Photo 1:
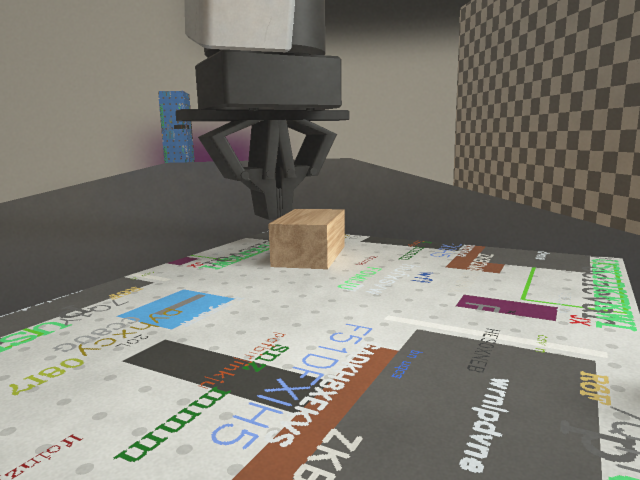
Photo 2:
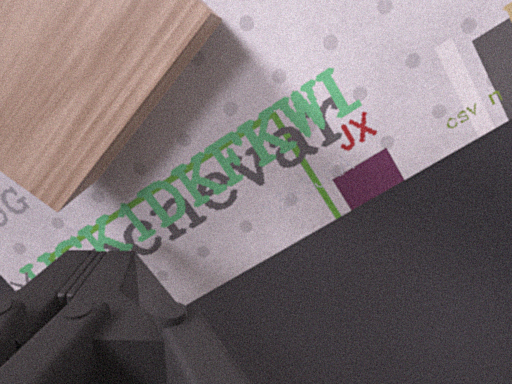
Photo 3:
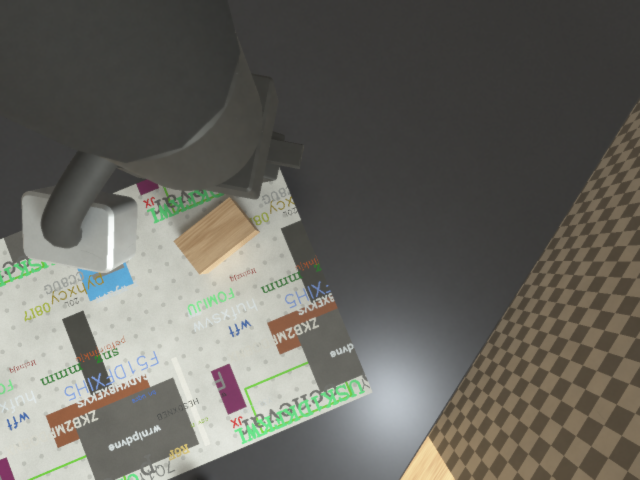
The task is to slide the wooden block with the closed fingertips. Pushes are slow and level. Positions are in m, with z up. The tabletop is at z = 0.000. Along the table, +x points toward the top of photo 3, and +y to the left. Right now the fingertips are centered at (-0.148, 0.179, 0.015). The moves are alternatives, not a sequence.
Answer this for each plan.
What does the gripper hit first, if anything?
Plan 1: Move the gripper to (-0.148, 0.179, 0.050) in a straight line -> Nothing
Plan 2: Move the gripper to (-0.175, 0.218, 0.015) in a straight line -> Nothing
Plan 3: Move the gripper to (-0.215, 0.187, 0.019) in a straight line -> The wooden block
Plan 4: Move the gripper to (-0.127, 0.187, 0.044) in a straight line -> Nothing
